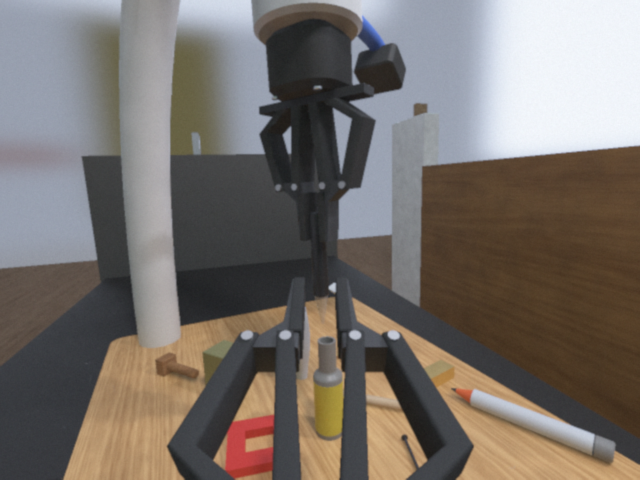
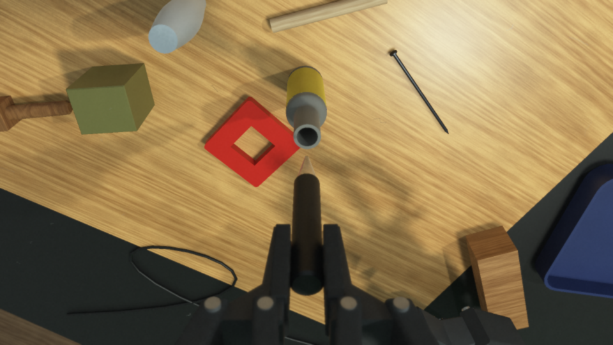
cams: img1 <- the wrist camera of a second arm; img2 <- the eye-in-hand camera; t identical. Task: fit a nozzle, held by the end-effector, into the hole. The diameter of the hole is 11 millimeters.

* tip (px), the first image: [322, 323]
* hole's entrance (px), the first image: [326, 340]
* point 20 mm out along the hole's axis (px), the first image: [325, 316]
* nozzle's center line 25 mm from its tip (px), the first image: [321, 292]
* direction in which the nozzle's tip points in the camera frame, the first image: [0.05, 0.98, 0.17]
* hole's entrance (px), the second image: [307, 136]
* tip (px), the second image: [306, 157]
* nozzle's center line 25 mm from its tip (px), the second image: [306, 185]
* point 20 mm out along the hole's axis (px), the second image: [307, 155]
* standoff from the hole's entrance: 1.52 cm
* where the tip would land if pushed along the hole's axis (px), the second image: [306, 143]
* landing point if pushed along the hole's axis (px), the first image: [323, 342]
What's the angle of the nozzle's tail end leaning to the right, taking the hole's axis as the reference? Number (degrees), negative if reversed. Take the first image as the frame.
-1
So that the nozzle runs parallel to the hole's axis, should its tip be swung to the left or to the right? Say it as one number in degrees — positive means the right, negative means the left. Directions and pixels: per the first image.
-1
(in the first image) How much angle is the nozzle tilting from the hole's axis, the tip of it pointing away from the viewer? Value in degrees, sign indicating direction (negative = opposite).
0
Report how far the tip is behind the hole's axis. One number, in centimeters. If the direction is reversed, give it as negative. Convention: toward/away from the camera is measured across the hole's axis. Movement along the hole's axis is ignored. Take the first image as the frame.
-0.28
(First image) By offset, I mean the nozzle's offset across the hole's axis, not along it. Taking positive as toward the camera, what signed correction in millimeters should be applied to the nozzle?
-2.8 mm
